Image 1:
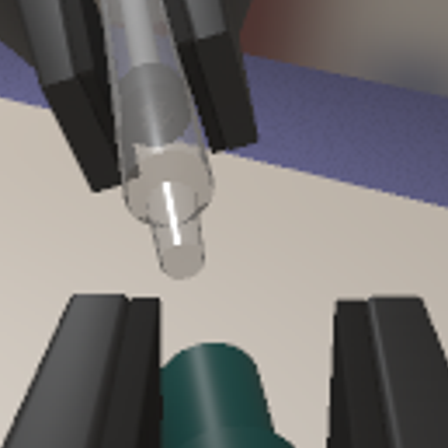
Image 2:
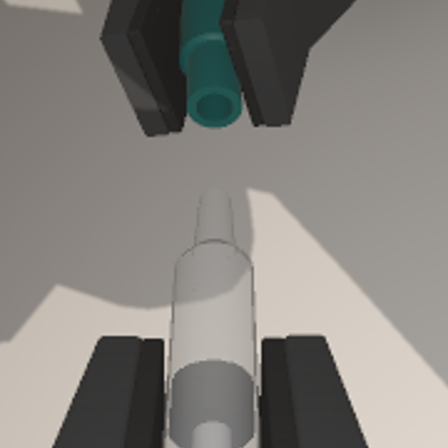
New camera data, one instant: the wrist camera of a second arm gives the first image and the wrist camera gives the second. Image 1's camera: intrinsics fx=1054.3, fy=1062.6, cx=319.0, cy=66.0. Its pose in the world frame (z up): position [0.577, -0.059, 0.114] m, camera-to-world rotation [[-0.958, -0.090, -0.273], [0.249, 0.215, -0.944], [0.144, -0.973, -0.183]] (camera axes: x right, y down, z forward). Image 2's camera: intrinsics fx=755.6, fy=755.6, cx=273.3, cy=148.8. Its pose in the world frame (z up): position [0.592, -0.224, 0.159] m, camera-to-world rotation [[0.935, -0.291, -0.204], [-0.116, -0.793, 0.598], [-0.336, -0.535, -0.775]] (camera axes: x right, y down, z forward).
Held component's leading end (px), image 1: [182, 261]
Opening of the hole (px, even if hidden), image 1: [207, 387]
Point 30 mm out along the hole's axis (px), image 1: [173, 217]
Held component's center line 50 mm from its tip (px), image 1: [143, 52]
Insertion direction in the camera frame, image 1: [0.22, 0.36, -0.90]
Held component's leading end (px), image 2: [215, 200]
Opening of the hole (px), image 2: [214, 107]
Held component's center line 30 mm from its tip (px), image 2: [212, 376]
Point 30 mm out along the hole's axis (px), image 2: [215, 251]
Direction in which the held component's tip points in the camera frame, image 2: [-0.05, -0.63, 0.77]
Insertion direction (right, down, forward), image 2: [-0.06, -0.70, 0.71]
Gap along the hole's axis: 20.6 mm
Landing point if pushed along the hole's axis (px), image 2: [214, 107]
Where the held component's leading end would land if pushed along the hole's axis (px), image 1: [207, 387]

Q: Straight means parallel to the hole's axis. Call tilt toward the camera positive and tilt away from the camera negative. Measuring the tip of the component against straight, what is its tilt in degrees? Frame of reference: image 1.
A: -5°

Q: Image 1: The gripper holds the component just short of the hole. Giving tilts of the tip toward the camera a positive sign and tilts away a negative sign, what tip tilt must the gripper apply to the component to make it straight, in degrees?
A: +5°

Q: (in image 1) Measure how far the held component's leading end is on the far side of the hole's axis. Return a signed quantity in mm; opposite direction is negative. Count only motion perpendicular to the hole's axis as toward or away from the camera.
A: 0.0
